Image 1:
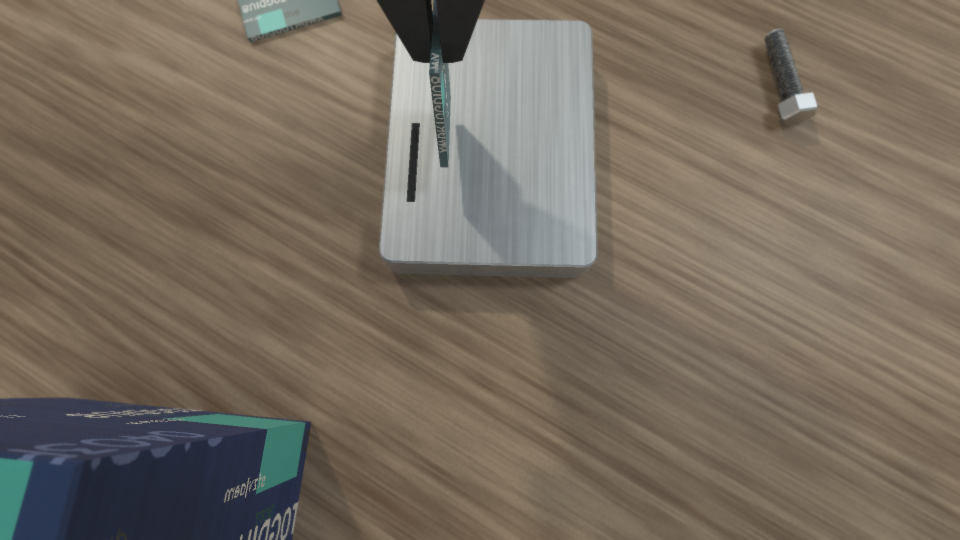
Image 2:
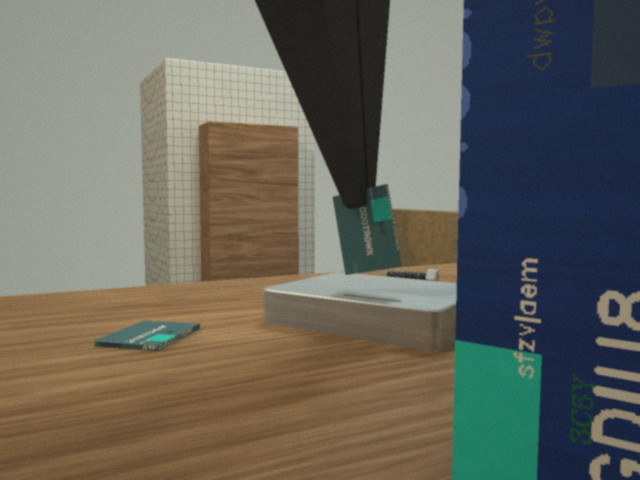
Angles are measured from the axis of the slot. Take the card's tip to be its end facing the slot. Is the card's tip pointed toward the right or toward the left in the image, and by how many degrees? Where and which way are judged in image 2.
Toward the right, 10°
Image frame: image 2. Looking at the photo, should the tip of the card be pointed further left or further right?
It should be pointed further left.
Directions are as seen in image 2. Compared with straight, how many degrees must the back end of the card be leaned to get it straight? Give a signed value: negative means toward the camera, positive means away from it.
-6°
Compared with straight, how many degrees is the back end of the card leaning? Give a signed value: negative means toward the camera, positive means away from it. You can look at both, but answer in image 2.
+6°
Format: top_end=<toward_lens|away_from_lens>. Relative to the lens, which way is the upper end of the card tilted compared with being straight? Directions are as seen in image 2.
top_end=away_from_lens
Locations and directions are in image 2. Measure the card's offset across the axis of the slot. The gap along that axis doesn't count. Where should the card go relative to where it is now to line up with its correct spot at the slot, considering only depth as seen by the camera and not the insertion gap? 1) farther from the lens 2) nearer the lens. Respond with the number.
2
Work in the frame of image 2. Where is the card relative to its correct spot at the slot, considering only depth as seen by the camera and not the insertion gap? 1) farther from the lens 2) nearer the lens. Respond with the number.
1
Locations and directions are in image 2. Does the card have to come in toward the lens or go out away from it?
in
